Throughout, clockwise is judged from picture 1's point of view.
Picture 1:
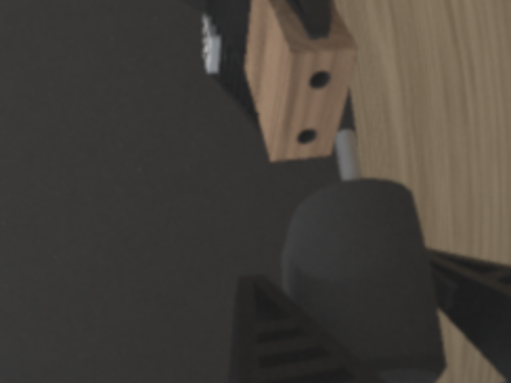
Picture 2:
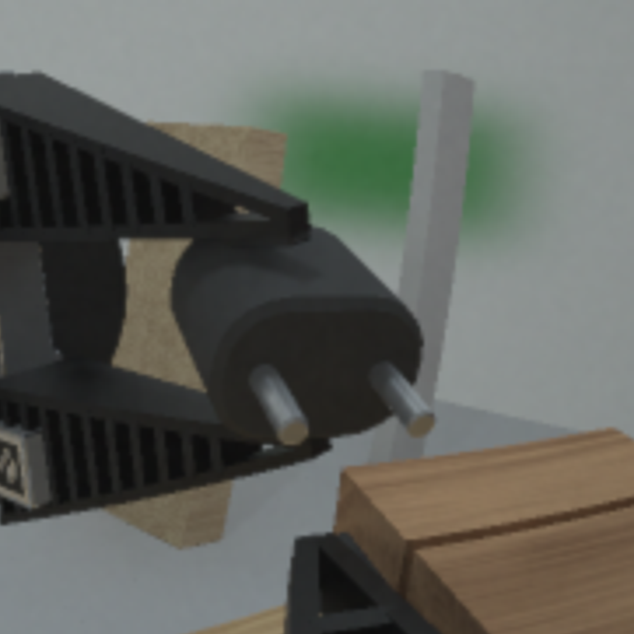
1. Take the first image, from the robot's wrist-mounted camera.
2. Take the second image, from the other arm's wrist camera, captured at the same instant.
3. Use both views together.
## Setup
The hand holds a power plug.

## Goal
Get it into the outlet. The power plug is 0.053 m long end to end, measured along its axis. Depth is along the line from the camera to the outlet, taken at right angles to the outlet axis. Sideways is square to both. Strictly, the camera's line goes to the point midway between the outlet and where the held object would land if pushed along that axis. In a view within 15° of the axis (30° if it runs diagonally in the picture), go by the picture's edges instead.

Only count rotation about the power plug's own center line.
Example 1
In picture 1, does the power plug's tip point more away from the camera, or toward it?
away
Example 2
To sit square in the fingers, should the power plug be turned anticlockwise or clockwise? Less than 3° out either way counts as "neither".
clockwise
